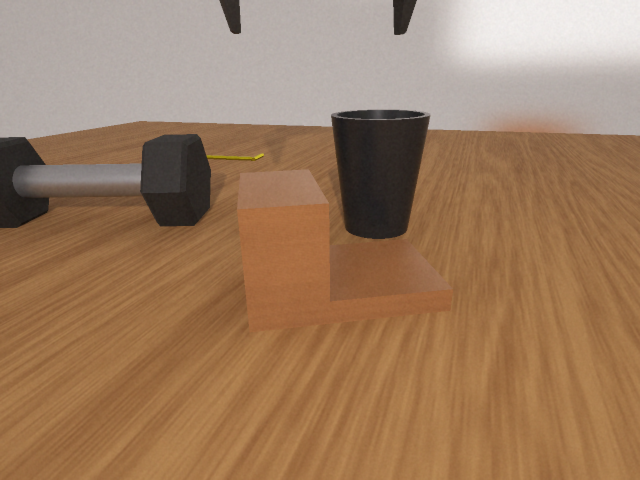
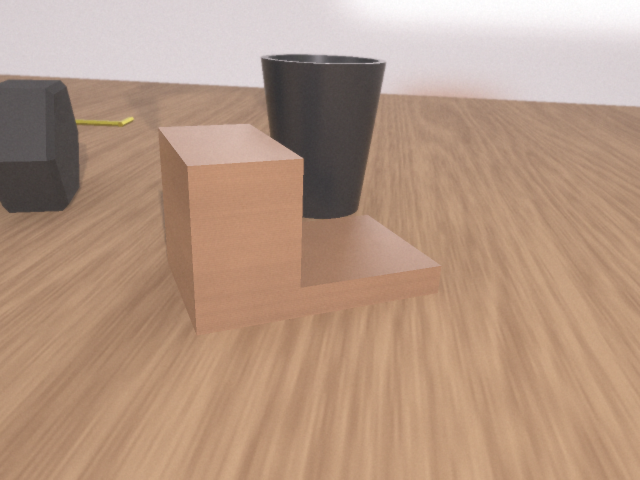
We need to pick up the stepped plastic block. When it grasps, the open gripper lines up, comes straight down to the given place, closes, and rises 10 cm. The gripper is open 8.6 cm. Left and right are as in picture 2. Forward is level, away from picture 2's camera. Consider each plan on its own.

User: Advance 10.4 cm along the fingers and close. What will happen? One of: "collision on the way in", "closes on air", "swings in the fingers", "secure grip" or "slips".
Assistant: collision on the way in

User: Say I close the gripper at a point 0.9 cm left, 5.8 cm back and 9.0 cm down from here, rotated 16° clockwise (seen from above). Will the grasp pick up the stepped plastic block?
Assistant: Yes.

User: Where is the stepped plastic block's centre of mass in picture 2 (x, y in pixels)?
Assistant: (256, 229)

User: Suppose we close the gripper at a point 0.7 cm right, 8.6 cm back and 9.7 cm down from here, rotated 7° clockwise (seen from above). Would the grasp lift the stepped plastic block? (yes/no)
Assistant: yes

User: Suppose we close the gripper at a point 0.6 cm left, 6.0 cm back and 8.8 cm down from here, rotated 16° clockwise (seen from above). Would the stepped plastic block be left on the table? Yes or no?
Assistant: No

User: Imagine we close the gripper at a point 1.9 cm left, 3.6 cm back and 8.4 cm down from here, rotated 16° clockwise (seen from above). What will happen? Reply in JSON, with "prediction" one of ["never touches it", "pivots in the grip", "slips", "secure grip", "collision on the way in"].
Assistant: {"prediction": "secure grip"}

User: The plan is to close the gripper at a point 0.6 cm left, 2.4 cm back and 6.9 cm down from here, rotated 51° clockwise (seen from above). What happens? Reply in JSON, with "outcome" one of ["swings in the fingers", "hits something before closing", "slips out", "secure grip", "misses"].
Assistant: {"outcome": "slips out"}

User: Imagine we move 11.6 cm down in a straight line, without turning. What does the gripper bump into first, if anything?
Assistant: The cup

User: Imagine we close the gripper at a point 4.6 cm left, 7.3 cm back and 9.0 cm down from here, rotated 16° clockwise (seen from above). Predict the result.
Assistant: A finger hits the stepped plastic block on the way in.

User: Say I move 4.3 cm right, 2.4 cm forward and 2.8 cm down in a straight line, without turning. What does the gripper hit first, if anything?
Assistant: Nothing

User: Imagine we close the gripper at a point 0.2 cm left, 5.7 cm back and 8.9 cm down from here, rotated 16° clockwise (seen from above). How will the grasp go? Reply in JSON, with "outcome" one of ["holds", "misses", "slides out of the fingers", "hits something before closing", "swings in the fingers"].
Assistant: {"outcome": "holds"}

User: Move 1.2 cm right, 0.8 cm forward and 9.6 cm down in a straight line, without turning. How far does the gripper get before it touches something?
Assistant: About 5.5 cm

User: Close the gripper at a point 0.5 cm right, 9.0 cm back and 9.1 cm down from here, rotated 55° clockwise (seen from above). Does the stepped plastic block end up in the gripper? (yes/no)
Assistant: no

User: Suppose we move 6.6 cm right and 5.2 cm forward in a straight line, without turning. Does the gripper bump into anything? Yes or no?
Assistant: No

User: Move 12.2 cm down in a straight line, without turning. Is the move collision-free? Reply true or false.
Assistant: false

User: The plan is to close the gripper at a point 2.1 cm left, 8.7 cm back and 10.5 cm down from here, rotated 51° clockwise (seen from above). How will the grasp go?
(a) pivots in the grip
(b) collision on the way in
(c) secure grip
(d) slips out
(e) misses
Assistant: d

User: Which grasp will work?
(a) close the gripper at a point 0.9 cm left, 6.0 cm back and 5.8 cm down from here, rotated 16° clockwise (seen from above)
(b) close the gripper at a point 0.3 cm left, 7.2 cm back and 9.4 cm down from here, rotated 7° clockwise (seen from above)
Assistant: (b)
